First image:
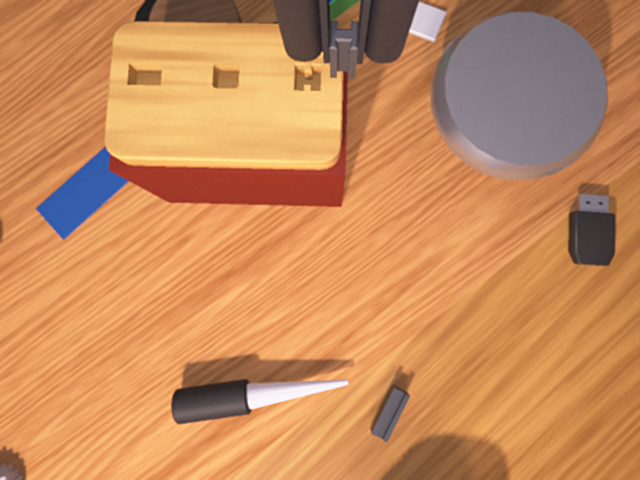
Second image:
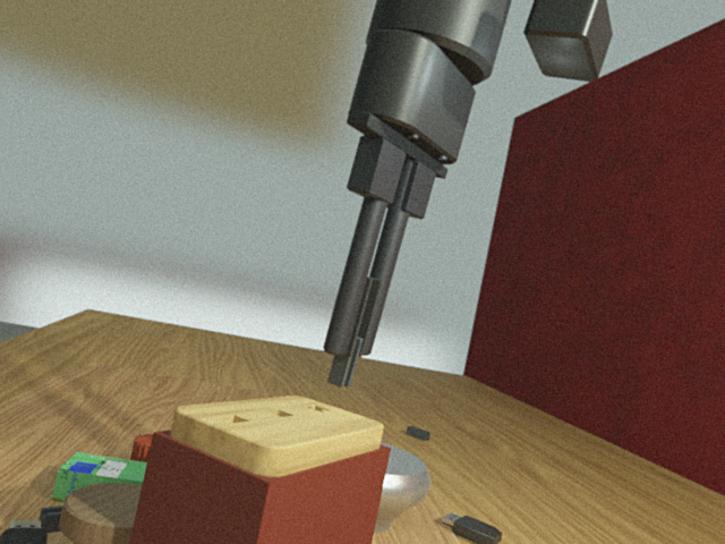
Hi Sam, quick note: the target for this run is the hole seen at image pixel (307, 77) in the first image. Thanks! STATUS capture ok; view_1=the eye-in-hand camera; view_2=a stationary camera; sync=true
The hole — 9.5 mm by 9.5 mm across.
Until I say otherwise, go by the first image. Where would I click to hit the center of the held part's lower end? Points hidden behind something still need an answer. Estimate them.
(342, 66)
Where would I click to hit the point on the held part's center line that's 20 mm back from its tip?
(343, 41)
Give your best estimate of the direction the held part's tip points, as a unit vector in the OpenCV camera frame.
[0.03, 0.04, 1.00]
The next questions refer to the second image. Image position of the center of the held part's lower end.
(338, 384)
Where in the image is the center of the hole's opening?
(318, 408)
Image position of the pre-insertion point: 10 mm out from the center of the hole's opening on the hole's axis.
(322, 386)
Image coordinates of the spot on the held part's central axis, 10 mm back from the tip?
(343, 365)
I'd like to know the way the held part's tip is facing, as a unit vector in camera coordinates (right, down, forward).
[-0.26, 0.96, 0.02]
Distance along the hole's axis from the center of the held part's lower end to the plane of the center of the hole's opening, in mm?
11 mm
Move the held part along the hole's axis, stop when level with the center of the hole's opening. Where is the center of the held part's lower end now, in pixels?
(333, 406)
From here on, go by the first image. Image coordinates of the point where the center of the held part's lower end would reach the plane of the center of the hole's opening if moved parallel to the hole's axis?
(342, 80)
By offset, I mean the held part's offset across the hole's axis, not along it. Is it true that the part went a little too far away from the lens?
No
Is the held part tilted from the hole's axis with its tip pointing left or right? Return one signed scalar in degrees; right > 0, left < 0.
1
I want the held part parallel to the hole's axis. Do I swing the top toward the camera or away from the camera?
away
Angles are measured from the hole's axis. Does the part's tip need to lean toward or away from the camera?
It needs to lean toward the camera.
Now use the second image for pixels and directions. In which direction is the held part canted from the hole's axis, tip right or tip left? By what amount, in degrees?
left, 4°
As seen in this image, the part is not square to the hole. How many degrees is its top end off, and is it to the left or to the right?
4 degrees, to the right
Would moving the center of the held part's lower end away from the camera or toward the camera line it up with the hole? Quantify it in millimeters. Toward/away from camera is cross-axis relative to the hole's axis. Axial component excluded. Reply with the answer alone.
toward, 10 mm
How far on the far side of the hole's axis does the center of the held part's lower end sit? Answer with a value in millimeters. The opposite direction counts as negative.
10
